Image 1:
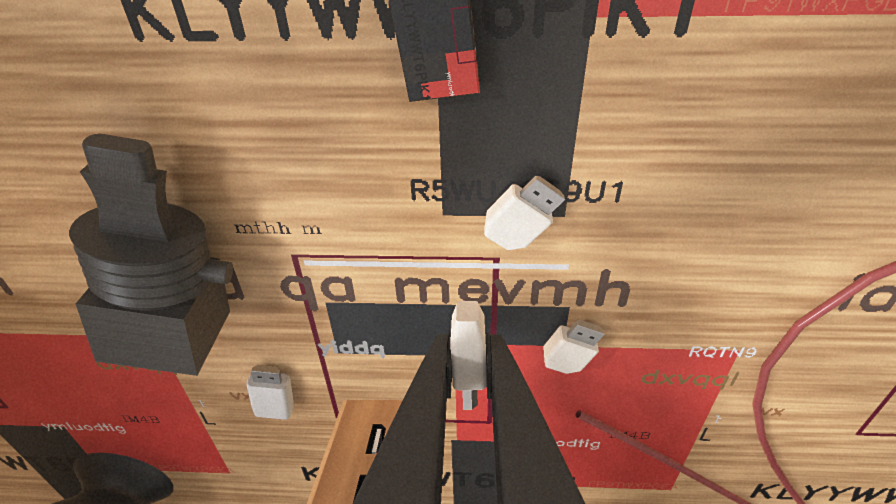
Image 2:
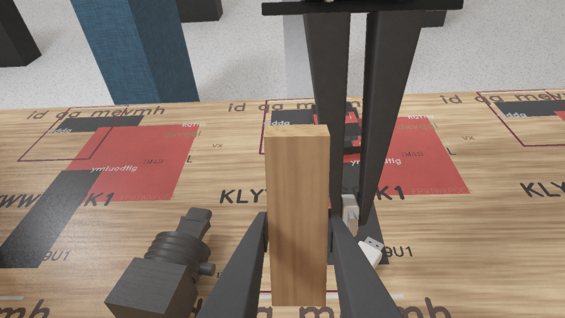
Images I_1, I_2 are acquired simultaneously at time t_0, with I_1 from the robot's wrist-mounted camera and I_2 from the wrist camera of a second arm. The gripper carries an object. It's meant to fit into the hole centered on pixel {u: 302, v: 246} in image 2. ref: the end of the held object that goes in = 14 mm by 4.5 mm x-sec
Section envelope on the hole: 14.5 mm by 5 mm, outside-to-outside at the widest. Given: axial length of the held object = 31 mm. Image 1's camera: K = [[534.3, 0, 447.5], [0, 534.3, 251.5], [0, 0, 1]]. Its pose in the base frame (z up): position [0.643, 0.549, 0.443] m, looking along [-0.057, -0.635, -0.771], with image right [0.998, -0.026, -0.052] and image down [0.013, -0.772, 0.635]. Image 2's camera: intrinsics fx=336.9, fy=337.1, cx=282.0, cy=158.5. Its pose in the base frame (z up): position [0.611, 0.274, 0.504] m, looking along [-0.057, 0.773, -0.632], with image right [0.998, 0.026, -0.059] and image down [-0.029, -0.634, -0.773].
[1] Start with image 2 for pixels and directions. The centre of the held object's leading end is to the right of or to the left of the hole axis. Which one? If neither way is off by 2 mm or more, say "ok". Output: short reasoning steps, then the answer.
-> Leading end at [353, 228], hole at [302, 246]
Gap along the axis ≈ 17.6 mm
Pushed straight in, it lands at [358, 245]
Its miss has a component of 55.9 px to the right
Scale that way ≈ 1.81 px/mm
Offset = 55.9 / 1.81 = 30.9 mm
Answer: right
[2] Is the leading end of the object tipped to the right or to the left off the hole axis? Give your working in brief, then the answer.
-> Leading end at [353, 228]
30 mm back along its center line: [345, 203]
If it were straight, that would be at [346, 204]
The difference has a component of 1.2 px to the left
At about 1.48 px/mm, that's 1.2 / 1.48 = 0.8 mm
Its tail end leans asin(0.8 / 30) = 2° that way, so its leading end points to the right
Answer: right
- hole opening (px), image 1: [376, 438]
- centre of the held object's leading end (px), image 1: [470, 395]
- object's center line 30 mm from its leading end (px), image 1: [467, 312]
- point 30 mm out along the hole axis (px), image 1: [370, 360]
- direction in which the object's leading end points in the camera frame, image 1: [0.05, 0.92, 0.38]
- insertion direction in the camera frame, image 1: [0.01, 0.93, 0.36]
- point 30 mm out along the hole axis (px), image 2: [301, 218]
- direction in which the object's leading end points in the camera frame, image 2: [0.00, 0.38, -0.93]
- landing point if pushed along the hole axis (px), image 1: [470, 440]
